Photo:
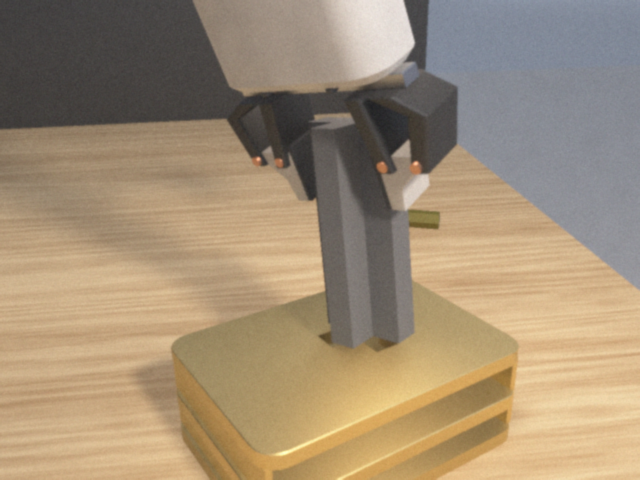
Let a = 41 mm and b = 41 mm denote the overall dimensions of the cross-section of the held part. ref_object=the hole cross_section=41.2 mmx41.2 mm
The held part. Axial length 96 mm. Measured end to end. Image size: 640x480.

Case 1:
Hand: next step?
Tilt the held part's top 5° right and 5° closer to the camera, pivoting on its tip. Twist it 16° clockwise, as seen from its top. Shift the held part 4.4 mm left and 6.1 mm farther from the camera. Then guide it straight in.
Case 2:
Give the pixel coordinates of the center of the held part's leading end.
(370, 327)
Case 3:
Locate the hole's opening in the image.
(360, 328)
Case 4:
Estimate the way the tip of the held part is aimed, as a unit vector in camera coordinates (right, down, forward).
[0.10, 0.95, 0.31]
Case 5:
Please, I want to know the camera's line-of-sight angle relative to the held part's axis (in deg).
64°
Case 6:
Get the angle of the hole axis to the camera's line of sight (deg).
59°
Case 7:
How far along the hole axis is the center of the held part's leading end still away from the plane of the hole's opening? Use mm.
4.2 mm
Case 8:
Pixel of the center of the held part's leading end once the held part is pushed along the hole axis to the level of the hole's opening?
(370, 335)
